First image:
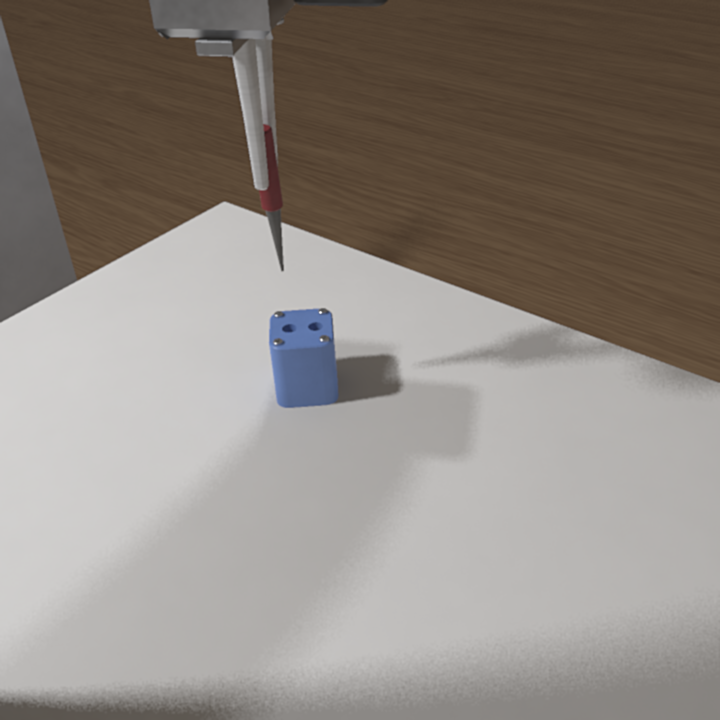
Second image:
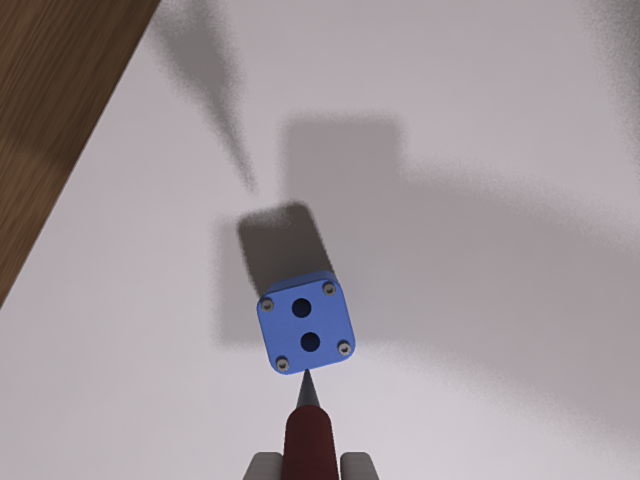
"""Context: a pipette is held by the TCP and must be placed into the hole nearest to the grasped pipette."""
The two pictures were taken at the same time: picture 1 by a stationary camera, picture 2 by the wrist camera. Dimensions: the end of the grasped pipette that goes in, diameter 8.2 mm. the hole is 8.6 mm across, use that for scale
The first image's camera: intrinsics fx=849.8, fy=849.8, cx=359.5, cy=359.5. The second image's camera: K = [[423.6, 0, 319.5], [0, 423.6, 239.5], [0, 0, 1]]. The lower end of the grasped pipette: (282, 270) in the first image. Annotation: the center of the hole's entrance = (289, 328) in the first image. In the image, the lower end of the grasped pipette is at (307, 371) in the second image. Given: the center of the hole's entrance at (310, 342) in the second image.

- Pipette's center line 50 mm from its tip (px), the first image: (269, 189)
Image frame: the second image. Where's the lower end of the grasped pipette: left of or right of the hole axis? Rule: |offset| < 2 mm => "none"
none
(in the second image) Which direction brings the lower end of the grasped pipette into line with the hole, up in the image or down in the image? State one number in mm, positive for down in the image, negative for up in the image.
0
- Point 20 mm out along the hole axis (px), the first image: (285, 299)
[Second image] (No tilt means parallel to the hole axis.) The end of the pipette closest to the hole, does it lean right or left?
It leans left.
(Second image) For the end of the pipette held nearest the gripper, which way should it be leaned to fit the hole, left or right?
left
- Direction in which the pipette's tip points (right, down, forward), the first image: [0.07, 0.77, 0.63]
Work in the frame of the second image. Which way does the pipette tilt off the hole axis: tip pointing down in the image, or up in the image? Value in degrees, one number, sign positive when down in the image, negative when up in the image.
-1.4
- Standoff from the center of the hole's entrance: 39 mm
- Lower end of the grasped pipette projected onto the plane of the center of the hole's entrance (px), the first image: (289, 327)
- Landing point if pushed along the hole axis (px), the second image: (308, 342)
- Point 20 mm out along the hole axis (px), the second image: (309, 355)
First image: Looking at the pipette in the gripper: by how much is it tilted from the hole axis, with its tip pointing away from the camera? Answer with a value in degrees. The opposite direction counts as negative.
+1.2
